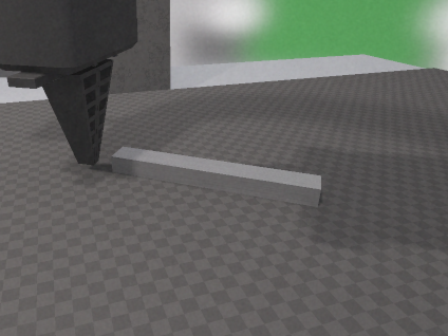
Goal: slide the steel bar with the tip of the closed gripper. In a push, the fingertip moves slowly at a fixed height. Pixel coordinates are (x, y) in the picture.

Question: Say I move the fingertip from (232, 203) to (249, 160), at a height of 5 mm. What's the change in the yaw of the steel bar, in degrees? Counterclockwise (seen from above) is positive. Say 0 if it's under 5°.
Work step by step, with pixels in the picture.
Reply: In the picture, it goes mostly up.
The center of mass is at (210, 173).
The push's line passes right of the center of mass.
Pushing up, right of the center of mass, turns it counterclockwise.
Answer: 37
